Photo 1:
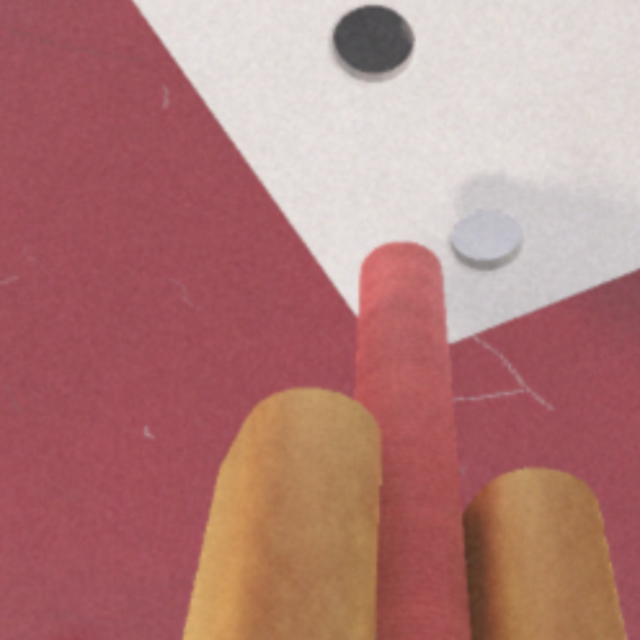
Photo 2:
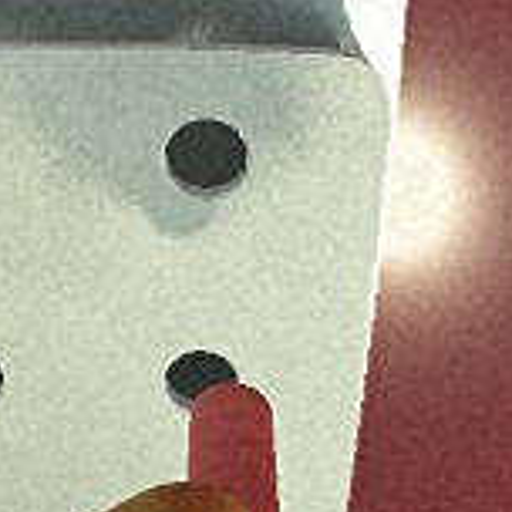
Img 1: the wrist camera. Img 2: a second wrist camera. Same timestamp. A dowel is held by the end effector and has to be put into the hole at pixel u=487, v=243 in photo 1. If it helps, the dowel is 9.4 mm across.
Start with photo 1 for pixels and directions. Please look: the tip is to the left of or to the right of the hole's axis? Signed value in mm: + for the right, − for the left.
-11.1
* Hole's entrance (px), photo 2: (205,159)
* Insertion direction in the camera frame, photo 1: [-0.01, -0.56, 0.83]
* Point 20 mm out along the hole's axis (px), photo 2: (202,226)
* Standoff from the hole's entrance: 28.4 mm
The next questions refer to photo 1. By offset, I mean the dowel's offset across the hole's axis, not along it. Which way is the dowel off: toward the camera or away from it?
Toward the camera, 16.5 mm.
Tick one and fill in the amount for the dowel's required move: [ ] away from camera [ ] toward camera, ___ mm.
Away from camera, 16.5 mm
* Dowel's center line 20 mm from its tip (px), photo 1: (404,404)
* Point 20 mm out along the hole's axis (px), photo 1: (498,332)
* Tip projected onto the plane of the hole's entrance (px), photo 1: (401,149)
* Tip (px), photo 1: (401,274)
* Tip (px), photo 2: (231,417)
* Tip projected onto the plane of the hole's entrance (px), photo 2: (230,294)
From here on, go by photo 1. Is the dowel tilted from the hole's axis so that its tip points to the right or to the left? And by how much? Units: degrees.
0.7° left
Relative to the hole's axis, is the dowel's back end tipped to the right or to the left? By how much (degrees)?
0.7° right
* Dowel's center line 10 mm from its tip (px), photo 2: (231,472)
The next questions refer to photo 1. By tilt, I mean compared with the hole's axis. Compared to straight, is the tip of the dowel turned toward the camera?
Yes
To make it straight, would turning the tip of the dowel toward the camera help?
No
